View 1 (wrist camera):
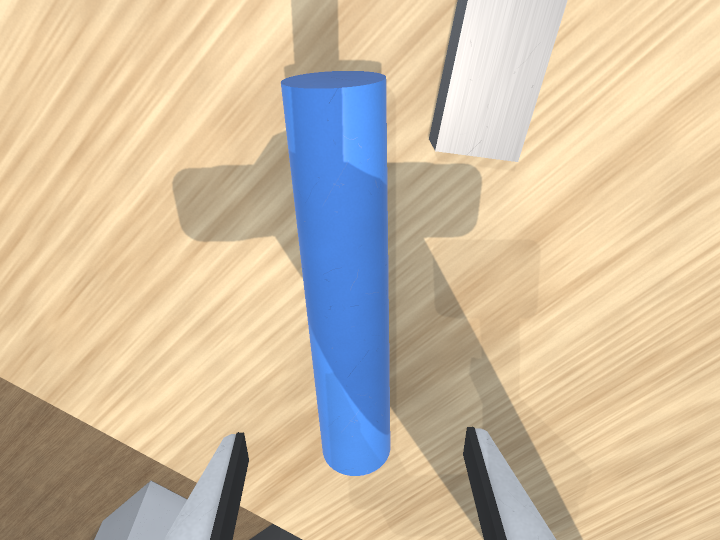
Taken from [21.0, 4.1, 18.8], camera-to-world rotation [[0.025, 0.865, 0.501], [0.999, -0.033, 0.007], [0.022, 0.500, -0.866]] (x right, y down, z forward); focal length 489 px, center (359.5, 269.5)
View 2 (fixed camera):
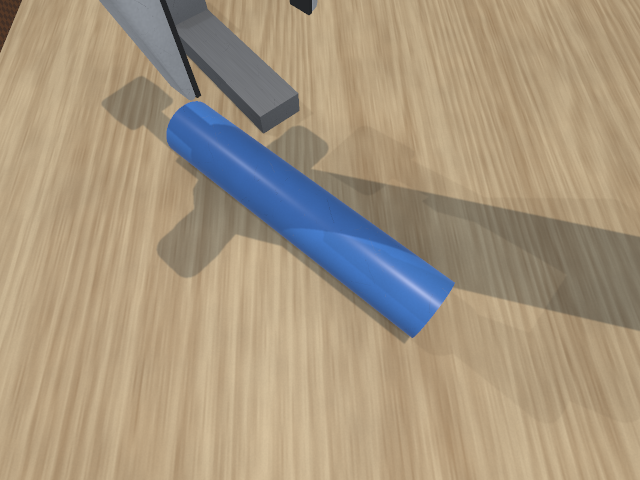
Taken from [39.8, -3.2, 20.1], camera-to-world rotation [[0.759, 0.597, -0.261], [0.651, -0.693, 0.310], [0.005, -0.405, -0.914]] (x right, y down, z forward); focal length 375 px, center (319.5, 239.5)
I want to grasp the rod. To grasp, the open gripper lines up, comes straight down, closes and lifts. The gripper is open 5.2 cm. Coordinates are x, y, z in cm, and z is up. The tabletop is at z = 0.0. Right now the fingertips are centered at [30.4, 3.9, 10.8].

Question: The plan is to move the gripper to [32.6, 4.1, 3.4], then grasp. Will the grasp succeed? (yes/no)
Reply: no

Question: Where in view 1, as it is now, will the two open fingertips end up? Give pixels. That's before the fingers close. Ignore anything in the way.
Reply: [292, 331] and [425, 328]

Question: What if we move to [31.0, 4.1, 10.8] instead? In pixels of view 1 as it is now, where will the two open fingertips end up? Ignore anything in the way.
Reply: [255, 462] and [466, 457]

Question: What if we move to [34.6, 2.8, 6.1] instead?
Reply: [255, 421] and [397, 418]
